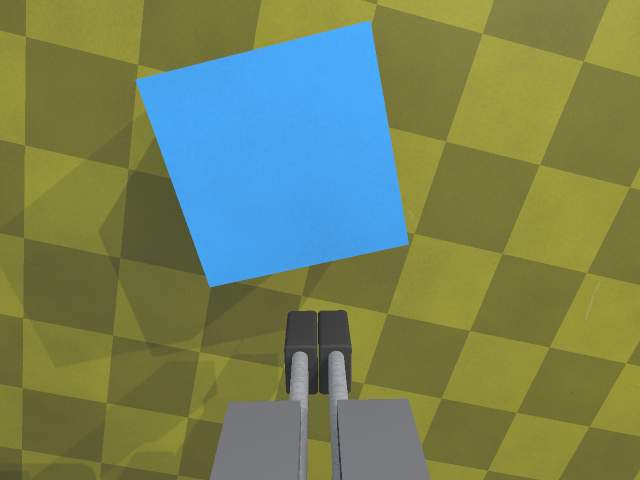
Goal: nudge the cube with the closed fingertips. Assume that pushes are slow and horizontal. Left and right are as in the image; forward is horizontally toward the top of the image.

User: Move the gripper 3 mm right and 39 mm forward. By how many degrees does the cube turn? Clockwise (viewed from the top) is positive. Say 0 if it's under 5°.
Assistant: -6

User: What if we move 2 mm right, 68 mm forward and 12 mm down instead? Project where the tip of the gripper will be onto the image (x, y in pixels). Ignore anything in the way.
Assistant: [326, 77]

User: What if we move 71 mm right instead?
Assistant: [565, 331]

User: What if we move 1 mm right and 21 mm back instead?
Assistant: [319, 392]

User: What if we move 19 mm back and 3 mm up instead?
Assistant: [317, 393]
